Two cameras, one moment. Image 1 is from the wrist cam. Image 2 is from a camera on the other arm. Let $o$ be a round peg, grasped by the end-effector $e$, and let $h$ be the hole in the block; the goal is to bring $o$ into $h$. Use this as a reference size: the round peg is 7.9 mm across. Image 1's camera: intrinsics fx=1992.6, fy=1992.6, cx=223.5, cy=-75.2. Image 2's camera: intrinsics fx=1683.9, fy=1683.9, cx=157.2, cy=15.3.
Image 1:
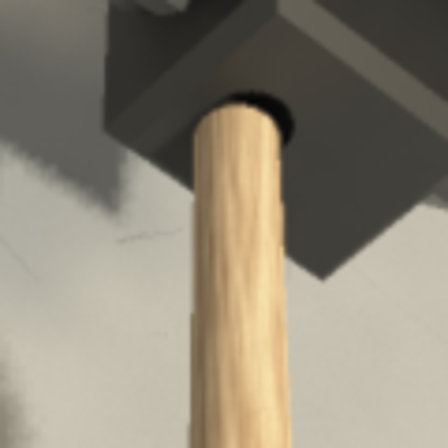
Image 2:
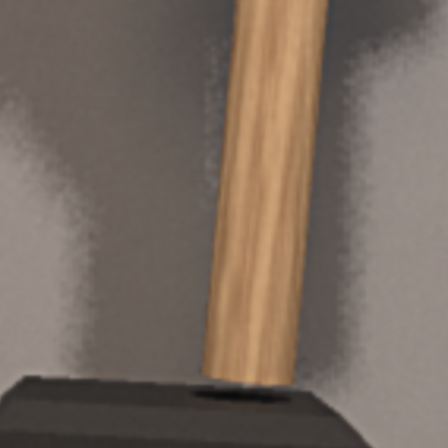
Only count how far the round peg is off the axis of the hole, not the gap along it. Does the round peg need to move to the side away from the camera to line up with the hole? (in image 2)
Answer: No
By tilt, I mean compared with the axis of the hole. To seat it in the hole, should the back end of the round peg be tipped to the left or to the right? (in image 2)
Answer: left
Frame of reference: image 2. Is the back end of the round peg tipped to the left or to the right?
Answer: right
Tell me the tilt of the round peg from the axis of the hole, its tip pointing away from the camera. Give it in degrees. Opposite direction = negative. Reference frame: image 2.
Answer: 1
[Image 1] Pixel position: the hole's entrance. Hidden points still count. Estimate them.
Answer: (249, 126)
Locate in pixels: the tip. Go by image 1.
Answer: (236, 140)
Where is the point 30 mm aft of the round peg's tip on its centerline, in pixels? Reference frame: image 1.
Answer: (239, 361)
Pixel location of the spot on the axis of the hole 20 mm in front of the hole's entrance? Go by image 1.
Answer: (257, 271)
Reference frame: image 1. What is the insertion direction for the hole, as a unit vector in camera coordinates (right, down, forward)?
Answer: [-0.02, -0.54, 0.84]
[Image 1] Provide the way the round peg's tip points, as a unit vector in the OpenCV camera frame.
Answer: [0.00, -0.50, 0.86]
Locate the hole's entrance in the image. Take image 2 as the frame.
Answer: (240, 396)
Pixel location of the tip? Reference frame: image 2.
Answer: (247, 378)
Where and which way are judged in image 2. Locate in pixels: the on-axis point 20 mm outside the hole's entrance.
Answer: (252, 156)
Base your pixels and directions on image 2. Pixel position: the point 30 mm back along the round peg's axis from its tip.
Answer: (279, 24)
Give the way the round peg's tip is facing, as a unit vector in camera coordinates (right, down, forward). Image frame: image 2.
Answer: [-0.10, 0.99, -0.11]
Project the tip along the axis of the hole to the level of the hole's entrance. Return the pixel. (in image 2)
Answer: (246, 395)
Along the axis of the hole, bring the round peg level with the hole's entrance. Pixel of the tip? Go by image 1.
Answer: (235, 130)
